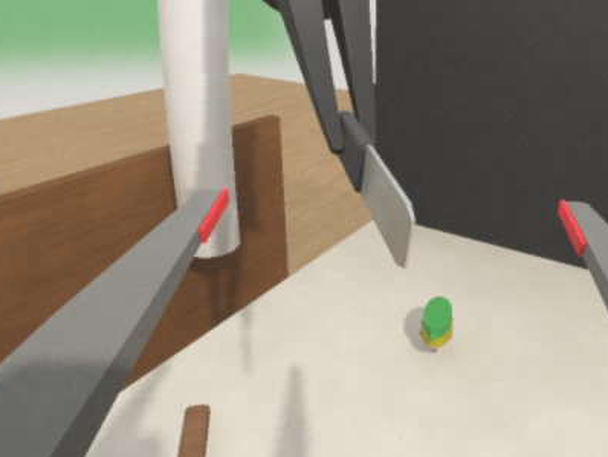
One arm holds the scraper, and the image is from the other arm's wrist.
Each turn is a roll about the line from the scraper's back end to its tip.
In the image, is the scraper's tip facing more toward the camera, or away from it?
Toward
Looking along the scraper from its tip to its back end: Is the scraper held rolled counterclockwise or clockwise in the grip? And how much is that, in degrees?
Clockwise, 6 degrees
